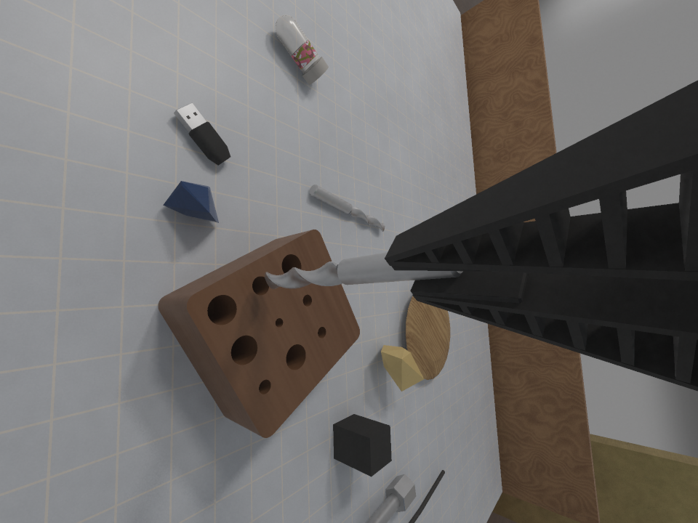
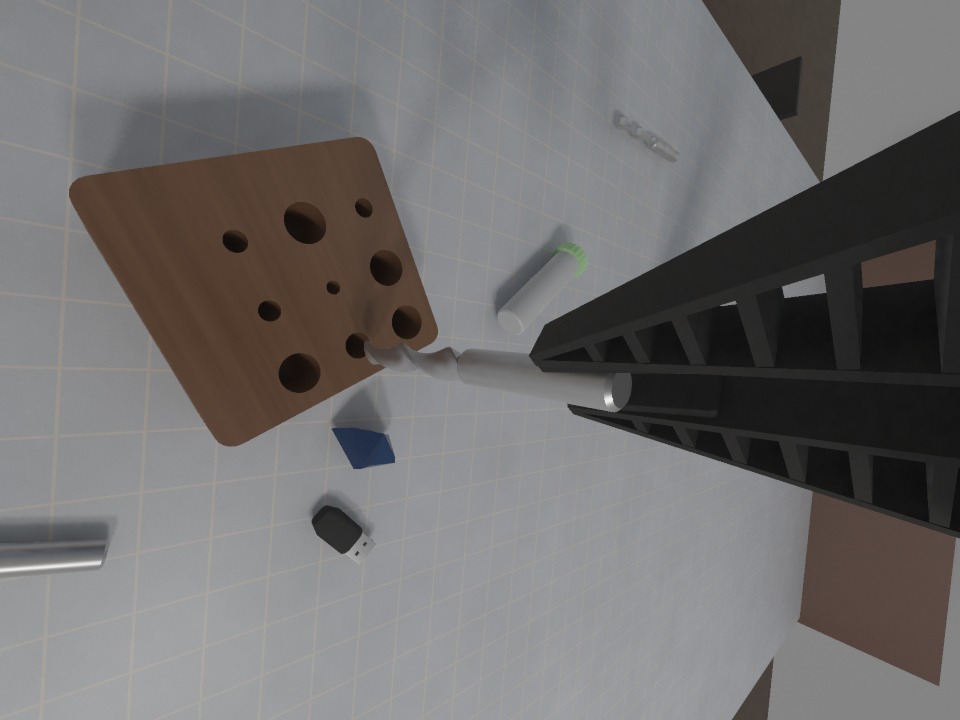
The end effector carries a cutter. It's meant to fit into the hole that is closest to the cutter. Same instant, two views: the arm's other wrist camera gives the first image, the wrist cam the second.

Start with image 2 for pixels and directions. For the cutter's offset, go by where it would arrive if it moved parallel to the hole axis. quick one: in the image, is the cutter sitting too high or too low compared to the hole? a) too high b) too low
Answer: b
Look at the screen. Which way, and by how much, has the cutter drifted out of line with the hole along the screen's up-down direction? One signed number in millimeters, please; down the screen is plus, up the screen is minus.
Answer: +2 mm
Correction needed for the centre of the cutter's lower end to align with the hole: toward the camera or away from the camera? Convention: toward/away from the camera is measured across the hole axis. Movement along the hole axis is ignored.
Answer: Toward
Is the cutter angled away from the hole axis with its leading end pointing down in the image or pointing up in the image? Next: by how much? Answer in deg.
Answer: 0 degrees
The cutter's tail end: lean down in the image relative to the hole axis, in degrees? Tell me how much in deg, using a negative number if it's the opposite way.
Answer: 0
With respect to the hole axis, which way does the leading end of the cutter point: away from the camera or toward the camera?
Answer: Toward
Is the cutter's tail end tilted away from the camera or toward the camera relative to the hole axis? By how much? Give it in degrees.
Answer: 3 degrees away
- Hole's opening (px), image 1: (260, 285)
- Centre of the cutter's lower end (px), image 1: (270, 280)
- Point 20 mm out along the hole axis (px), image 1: (283, 283)
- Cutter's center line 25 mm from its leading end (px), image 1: (299, 277)
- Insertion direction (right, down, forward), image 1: [-0.74, 0.10, 0.66]
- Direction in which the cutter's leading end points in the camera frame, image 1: [-0.71, 0.11, 0.70]
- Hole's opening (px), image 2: (358, 345)
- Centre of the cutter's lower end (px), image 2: (370, 352)
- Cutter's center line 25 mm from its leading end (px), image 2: (408, 358)
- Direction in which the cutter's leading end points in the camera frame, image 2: [-0.68, -0.08, 0.73]
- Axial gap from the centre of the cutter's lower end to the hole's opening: 10 mm
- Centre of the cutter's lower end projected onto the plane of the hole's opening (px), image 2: (359, 351)
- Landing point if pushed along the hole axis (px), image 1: (259, 281)
